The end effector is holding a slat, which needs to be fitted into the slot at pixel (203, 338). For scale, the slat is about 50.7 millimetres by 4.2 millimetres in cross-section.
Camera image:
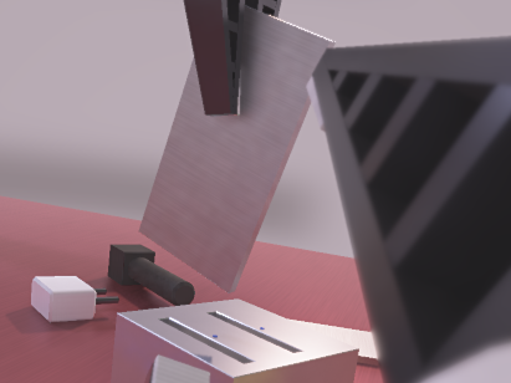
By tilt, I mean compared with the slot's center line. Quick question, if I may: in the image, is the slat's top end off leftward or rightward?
It is off 12° rightward.
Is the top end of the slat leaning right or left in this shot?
Right.
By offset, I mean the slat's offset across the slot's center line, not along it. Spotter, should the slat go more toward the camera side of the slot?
Yes
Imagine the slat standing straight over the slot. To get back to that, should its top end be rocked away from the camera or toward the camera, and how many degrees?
Away from the camera, 13 degrees.
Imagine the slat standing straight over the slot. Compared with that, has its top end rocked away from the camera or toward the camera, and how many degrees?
Toward the camera, 13 degrees.
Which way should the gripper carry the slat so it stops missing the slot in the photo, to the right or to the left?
It should carry it to the right.
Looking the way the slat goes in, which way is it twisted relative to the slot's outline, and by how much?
Counterclockwise, 15°
